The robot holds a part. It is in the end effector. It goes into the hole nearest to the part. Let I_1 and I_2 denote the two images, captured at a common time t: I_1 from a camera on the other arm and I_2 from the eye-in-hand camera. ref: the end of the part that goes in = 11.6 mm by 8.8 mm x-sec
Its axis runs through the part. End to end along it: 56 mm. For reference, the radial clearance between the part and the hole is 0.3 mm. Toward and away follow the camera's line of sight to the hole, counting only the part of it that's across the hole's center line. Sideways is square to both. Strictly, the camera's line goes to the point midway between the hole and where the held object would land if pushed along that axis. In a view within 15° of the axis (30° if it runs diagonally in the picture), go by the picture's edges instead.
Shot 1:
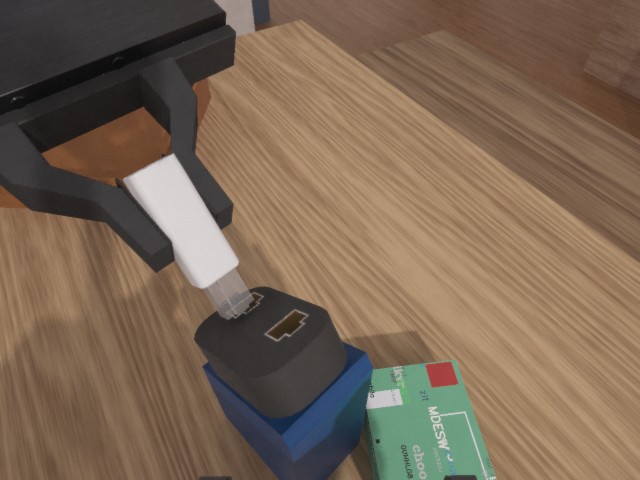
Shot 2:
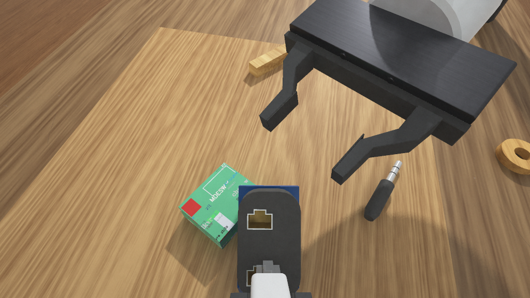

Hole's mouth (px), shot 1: (245, 304)
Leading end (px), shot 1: (237, 308)
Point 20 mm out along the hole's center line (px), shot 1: (219, 260)
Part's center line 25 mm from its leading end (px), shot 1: (200, 250)
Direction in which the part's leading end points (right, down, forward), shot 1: [0.42, 0.84, 0.35]
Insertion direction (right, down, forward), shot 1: [0.37, 0.84, 0.40]
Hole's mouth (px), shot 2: (259, 278)
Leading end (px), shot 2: (267, 271)
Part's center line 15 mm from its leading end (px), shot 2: (268, 286)
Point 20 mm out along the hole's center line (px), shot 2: (258, 297)
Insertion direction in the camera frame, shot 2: [-0.01, 0.06, 1.00]
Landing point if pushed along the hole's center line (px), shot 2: (267, 268)
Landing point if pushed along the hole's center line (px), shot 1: (241, 314)
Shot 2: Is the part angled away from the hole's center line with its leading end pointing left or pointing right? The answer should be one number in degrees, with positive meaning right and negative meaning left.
-1
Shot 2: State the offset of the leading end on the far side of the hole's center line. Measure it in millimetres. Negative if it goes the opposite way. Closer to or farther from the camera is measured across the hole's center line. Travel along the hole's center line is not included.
-4.7
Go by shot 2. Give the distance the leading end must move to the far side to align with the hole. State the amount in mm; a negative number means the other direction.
4.7
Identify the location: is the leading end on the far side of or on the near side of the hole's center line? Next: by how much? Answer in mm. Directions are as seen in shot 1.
Near side, 5.7 mm
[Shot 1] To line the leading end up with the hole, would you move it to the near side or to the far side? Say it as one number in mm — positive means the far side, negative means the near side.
5.7
